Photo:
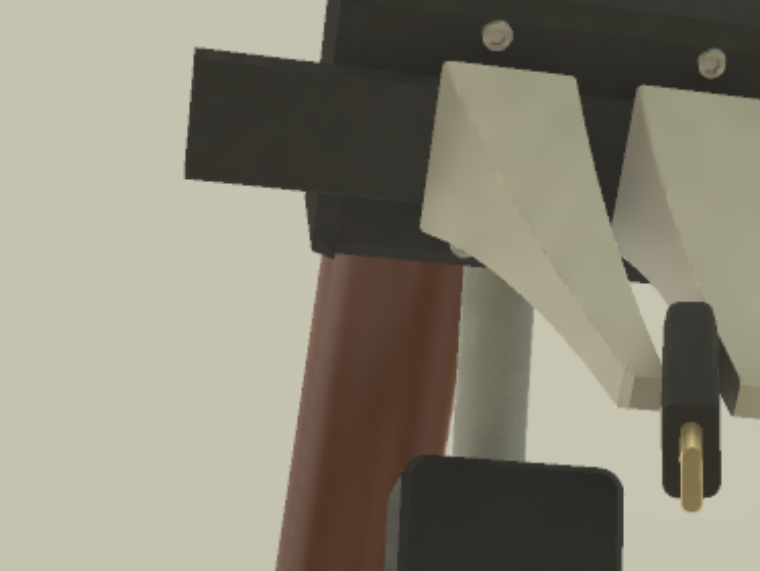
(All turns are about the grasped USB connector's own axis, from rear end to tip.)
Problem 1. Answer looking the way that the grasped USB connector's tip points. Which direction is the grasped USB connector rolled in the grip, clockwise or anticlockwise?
clockwise
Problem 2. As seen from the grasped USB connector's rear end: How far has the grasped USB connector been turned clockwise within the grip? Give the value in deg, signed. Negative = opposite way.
11
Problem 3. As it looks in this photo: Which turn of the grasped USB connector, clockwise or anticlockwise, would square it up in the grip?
clockwise
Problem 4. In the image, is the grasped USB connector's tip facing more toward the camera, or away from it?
toward
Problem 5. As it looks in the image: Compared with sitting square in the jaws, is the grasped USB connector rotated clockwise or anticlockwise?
anticlockwise
